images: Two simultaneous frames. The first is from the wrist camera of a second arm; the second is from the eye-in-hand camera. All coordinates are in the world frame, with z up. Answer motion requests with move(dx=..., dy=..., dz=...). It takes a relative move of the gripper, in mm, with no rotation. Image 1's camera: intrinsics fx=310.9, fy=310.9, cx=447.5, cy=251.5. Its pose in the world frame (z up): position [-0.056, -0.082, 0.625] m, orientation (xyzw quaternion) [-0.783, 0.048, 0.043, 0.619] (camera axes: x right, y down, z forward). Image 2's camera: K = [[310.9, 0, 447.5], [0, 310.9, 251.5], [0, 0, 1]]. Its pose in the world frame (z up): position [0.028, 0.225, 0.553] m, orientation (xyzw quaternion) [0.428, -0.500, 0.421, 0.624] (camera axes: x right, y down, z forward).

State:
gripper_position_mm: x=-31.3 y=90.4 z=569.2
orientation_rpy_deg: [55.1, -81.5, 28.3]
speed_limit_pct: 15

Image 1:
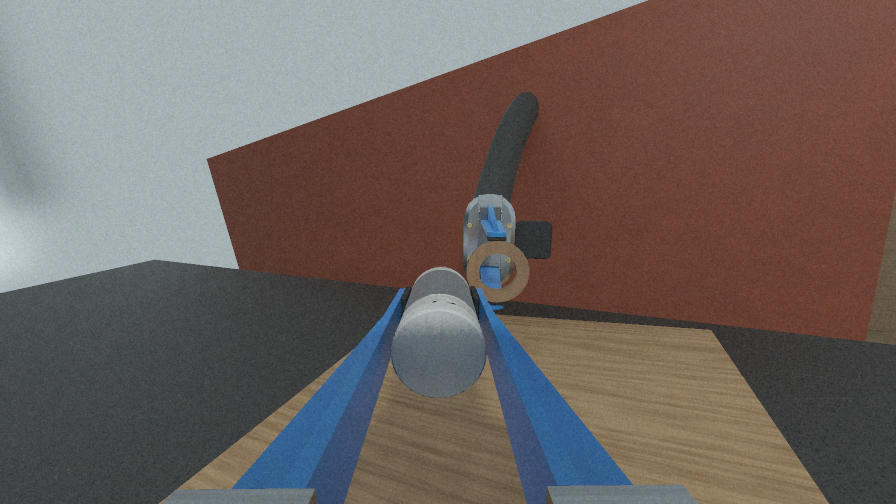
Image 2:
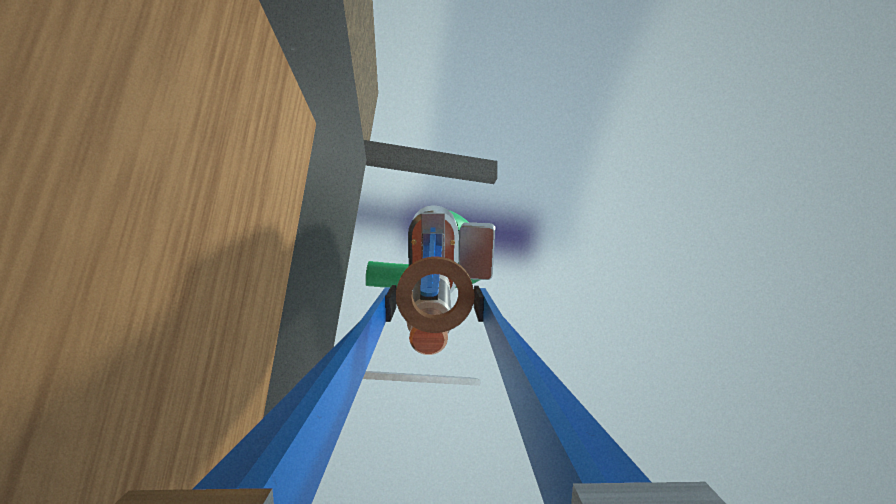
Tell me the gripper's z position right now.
569.2 mm
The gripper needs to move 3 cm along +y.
move(dx=0.0, dy=30.0, dz=0.0)
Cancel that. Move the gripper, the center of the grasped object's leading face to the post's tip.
move(dx=-32.6, dy=-11.9, dz=1.4)
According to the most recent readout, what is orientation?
[55.1, -81.5, 28.3]
